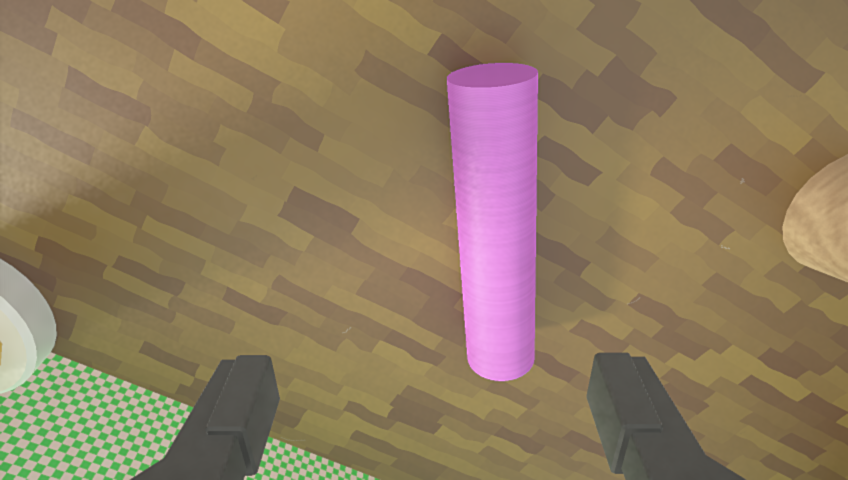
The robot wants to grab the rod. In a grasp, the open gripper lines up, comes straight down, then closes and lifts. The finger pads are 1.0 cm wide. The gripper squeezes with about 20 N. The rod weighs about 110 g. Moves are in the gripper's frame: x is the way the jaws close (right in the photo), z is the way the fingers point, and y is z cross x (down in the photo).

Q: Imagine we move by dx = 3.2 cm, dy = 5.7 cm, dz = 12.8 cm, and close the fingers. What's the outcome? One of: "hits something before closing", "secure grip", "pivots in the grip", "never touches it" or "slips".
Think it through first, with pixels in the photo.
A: Open fingertips: (432, 260) and (569, 258)
Their height above the table: 1.5 cm
Way in: clear.
The fingers overlap it by 1.8 cm from their tips.
Width at the pads: 3.4 cm
Once gripped, the pads press on it about 5° from head-on.
Weight: about 110 g
Center of mass: (496, 237), 1.3 cm horizontally from the middle of where it's gripped
The pads can hold that.
Answer: secure grip
